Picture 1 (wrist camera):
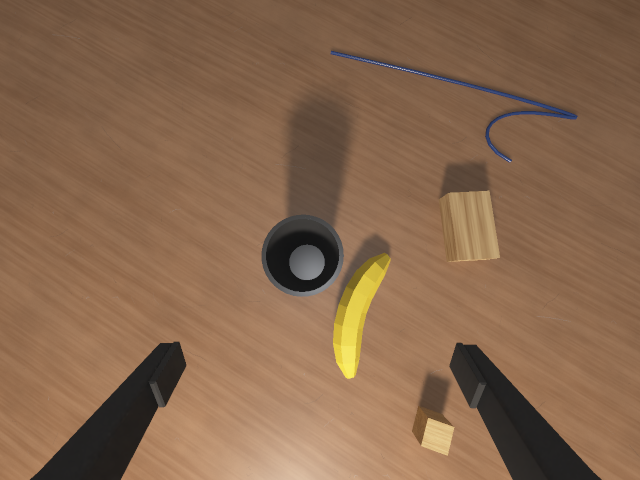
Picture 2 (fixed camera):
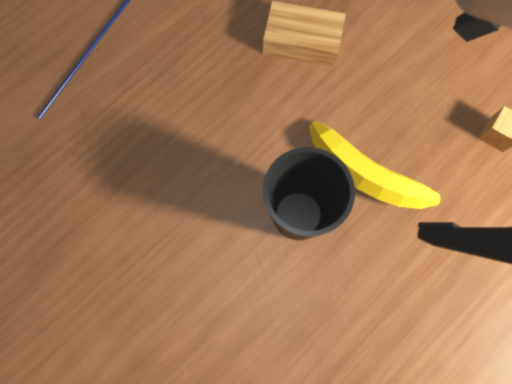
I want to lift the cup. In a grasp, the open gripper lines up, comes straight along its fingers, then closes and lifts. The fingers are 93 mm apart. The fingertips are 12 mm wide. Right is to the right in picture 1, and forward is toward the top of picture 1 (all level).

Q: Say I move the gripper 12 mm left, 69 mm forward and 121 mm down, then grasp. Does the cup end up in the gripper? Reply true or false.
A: true

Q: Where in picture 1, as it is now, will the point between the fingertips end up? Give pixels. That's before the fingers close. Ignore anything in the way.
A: (304, 227)

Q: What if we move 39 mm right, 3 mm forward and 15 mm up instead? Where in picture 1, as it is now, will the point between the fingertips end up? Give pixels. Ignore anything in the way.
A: (451, 354)

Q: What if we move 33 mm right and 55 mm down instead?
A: (378, 327)

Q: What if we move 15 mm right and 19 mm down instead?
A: (353, 341)

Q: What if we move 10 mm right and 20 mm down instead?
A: (343, 341)

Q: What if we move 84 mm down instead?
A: (318, 320)

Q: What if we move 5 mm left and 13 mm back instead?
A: (303, 393)

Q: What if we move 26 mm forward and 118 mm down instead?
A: (318, 280)
